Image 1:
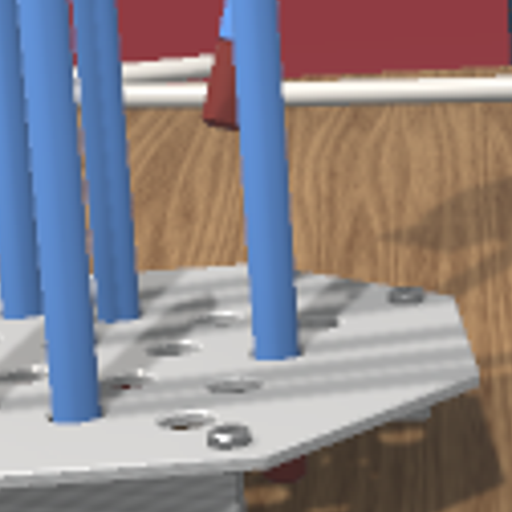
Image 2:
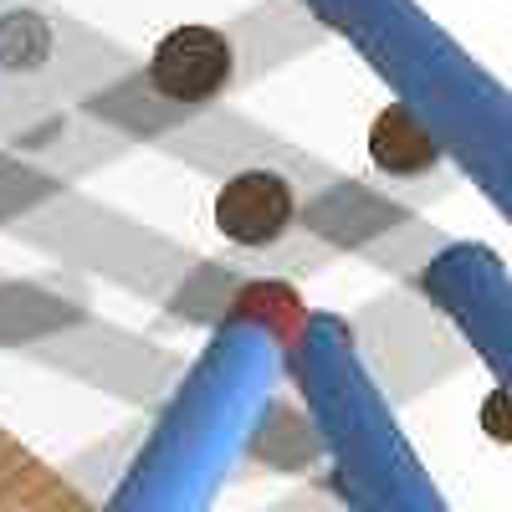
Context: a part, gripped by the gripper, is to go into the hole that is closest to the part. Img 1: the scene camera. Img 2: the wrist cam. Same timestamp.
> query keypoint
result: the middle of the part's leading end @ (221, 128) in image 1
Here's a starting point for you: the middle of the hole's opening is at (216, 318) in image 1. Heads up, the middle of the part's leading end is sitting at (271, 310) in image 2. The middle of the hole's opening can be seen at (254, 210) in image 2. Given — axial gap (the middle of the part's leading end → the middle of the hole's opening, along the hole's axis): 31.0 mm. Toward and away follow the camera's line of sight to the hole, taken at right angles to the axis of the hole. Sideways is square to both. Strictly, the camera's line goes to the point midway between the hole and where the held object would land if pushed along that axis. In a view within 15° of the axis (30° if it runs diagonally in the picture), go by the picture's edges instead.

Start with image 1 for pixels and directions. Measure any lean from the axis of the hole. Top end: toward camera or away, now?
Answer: away
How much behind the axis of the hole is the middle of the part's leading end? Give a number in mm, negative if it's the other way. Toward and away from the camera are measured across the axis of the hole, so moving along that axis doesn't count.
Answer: +2.6
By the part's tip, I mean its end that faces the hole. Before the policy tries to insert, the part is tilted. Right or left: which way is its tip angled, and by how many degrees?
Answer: Left, 16 degrees
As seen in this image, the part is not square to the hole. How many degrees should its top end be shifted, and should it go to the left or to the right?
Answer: 16 degrees, to the left
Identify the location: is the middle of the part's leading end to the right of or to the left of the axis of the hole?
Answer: right
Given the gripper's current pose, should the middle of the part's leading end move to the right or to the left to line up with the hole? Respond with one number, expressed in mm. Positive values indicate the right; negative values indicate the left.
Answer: -2.9
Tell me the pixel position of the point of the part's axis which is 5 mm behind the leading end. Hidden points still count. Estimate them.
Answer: (227, 98)
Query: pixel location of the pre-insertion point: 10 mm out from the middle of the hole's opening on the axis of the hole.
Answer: (212, 259)
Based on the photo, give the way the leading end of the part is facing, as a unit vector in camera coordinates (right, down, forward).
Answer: [-0.21, 0.98, -0.04]
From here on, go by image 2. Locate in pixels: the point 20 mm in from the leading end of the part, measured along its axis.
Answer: (229, 382)
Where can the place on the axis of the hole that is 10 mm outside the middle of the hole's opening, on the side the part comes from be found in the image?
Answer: (271, 239)
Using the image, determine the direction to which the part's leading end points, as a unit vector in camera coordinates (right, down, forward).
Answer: [0.35, -0.39, 0.85]
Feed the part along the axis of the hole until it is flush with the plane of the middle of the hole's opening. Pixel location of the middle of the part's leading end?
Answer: (217, 211)
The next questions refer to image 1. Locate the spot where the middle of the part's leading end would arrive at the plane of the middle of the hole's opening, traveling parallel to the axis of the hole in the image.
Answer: (234, 313)
